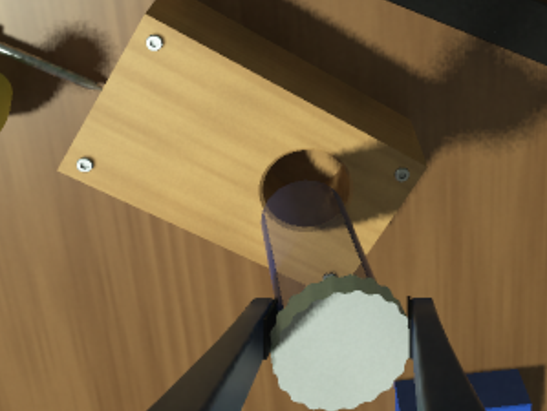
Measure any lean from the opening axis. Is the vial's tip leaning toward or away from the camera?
It's leaning away from the camera.
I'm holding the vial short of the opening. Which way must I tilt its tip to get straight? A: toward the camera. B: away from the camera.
A
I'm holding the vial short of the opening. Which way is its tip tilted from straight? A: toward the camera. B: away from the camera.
B
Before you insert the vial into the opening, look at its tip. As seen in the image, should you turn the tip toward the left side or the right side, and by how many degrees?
The right side, 7.6 degrees
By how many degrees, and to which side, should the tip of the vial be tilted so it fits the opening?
7.6° to the right
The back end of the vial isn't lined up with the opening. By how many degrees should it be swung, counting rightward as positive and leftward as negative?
-7.6°
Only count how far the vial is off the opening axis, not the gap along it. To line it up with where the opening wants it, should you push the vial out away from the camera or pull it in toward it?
Pull in
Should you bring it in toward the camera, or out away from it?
In toward the camera
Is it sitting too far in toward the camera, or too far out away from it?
Too far out away from it
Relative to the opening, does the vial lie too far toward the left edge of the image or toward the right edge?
It lies too far toward the left edge.
